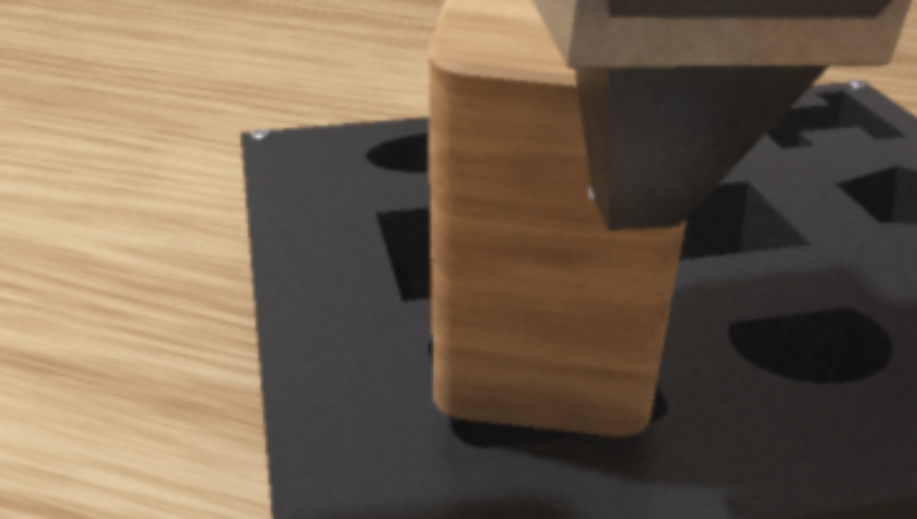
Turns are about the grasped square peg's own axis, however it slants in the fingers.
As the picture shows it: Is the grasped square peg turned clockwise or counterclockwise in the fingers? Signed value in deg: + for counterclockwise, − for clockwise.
-20
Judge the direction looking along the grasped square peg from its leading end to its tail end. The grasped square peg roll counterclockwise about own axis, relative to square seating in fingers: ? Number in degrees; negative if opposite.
20
